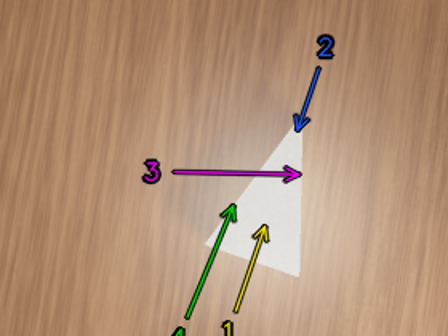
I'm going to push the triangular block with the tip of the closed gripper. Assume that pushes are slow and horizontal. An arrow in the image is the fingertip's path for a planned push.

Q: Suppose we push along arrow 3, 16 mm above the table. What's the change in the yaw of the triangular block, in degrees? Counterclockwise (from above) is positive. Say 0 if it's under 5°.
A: -38
